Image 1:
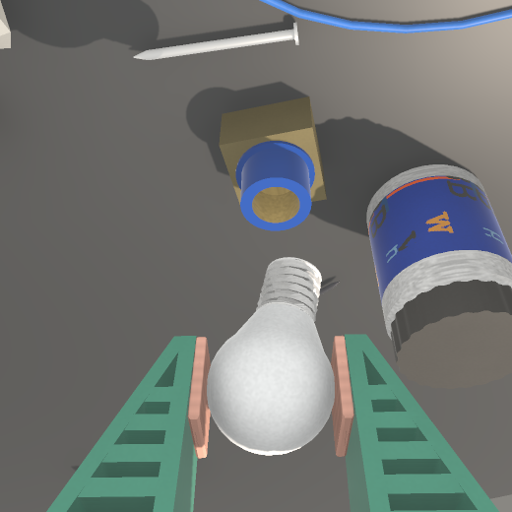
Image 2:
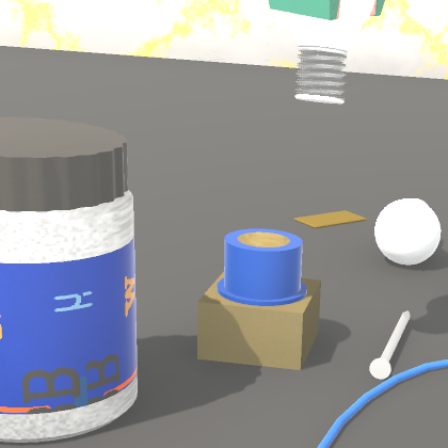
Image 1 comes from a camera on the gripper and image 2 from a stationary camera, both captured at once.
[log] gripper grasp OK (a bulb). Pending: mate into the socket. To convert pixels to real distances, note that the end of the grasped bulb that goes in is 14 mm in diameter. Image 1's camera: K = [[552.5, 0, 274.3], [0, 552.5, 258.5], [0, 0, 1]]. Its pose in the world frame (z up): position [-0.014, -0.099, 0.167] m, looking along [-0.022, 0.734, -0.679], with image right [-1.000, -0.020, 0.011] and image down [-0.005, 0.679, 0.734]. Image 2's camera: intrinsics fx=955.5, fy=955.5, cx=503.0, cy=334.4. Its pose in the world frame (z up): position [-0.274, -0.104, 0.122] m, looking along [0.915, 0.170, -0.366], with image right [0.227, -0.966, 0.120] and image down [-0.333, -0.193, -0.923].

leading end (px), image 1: [294, 273]
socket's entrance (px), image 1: [275, 205]
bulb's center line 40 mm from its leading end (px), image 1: [261, 431]
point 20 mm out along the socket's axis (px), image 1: [276, 250]
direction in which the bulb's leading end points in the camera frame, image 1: [0.18, -0.77, 0.62]
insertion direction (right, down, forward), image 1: [-0.01, -0.73, 0.68]
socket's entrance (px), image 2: [263, 239]
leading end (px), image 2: [319, 101]
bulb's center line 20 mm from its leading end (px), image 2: [324, 26]
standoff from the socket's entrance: 44.2 mm
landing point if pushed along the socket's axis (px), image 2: [312, 252]
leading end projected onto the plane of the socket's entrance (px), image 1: [289, 162]

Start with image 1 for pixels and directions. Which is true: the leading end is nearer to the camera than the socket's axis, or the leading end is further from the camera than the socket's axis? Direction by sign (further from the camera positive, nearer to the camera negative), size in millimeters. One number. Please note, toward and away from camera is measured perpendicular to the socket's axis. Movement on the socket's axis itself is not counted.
-16.9

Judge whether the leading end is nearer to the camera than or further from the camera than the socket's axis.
nearer

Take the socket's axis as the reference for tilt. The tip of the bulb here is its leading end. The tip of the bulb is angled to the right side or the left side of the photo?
It is angled to the right side.

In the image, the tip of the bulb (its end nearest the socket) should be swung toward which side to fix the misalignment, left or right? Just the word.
left

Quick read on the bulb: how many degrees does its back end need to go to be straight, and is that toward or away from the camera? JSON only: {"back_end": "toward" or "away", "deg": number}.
{"back_end": "toward", "deg": 4}
